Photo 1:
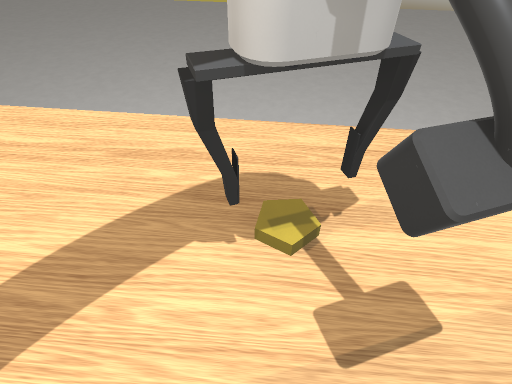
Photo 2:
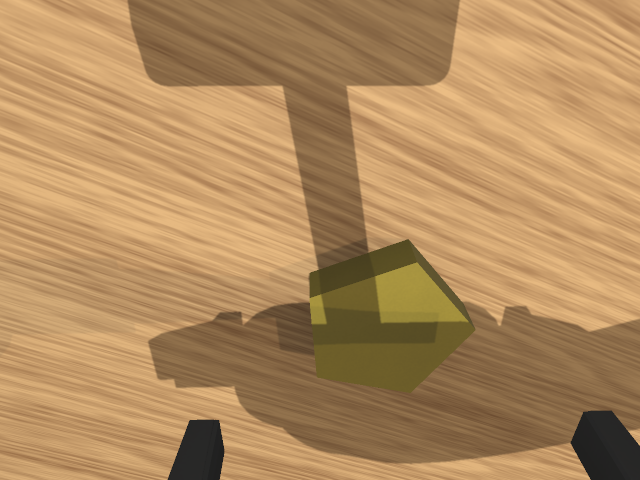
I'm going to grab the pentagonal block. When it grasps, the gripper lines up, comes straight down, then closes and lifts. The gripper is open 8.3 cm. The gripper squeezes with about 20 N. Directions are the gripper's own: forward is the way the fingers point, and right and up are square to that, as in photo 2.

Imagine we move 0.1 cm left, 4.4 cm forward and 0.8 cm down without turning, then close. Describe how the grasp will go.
It's held firmly, and lifts cleanly.

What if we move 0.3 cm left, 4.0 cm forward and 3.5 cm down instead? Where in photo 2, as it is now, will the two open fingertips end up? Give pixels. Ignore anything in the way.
(242, 400) and (481, 395)

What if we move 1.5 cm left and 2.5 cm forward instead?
(184, 358) and (480, 352)
